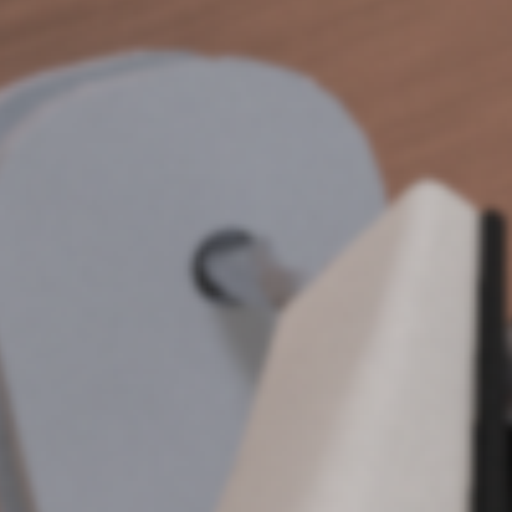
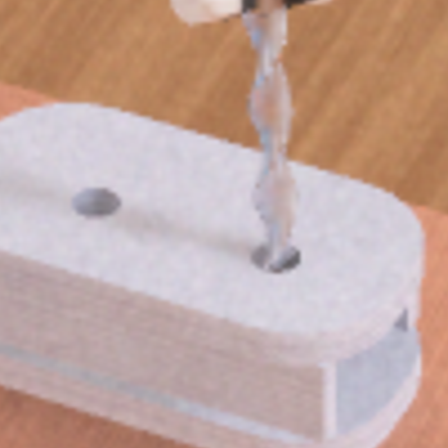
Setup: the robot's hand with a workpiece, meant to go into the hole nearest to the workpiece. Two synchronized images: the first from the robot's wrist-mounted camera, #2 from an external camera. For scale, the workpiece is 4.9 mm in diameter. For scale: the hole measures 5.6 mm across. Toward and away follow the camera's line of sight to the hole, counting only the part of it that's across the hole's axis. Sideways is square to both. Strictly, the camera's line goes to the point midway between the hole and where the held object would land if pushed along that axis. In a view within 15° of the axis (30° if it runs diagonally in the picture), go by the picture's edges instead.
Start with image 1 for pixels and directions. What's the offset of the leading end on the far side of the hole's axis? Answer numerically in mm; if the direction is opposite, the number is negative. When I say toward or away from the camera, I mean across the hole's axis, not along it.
0

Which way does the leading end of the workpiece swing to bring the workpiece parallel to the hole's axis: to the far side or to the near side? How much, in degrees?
2 degrees to the far side
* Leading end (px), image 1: (235, 259)
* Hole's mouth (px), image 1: (230, 268)
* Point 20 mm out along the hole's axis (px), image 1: (325, 305)
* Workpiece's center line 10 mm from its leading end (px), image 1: (285, 280)
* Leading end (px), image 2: (278, 258)
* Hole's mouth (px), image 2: (276, 257)
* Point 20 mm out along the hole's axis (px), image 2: (274, 109)
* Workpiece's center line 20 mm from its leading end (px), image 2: (270, 112)
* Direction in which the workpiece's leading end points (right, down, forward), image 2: [-0.03, 0.70, 0.72]
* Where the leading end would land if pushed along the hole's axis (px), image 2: (278, 260)
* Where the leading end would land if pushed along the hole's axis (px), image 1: (234, 259)
